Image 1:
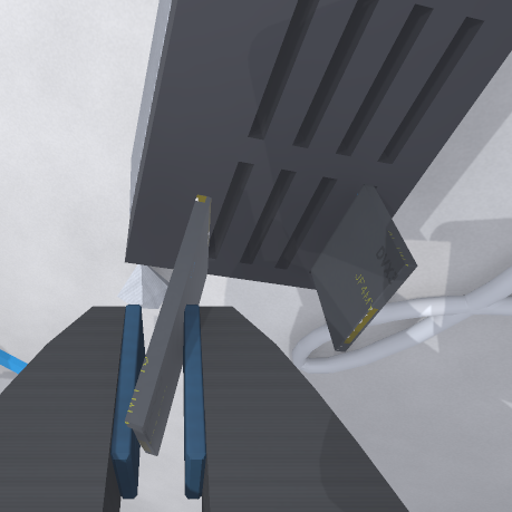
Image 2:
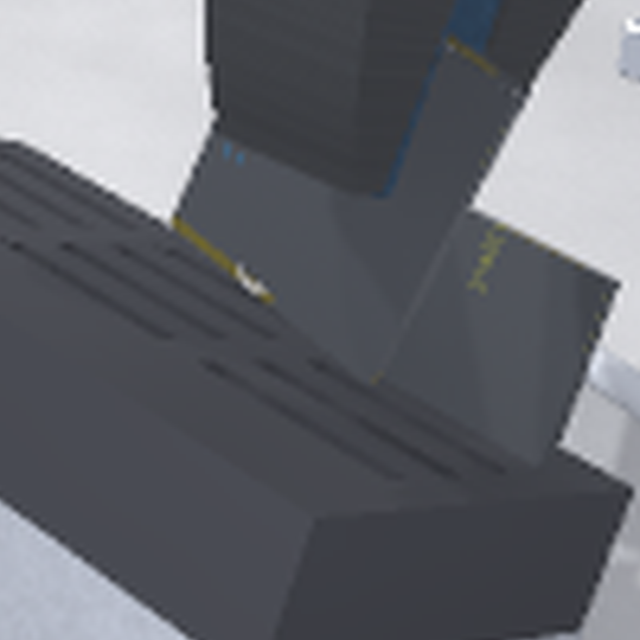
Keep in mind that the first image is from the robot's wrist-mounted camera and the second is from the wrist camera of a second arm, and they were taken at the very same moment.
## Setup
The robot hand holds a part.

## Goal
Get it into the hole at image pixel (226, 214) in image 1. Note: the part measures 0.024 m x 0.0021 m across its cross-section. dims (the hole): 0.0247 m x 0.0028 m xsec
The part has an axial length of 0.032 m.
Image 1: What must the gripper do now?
Tilt the part's back end 18° right and 12° toward the camera, pivoting on its leading end. Turn it 12° clockwise, as seen from its back end. Shift the part 4.5 mm right and 4.6 mm away from the camera. Then push it straight in.
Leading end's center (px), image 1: (203, 238)
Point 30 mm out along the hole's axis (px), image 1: (244, 355)
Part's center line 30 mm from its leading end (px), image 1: (148, 426)
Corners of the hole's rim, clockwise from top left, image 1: (238, 161), (254, 164), (216, 259), (203, 257)
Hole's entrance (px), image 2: (299, 419)
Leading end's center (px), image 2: (272, 300)
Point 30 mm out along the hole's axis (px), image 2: (406, 110)
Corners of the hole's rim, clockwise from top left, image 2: (197, 362), (217, 362), (408, 479), (389, 480)
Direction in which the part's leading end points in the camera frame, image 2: [-0.33, 0.77, 0.55]
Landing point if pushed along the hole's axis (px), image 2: (236, 407)
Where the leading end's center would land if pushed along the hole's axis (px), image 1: (200, 198)
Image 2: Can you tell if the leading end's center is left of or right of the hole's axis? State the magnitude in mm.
Left, 5.7 mm
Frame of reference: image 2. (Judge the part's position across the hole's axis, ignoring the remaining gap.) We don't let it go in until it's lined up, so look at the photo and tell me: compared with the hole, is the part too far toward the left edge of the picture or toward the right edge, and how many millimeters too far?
Toward the left edge, 5.7 mm
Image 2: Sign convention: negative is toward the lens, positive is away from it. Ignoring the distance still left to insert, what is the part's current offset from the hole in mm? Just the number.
-2.9
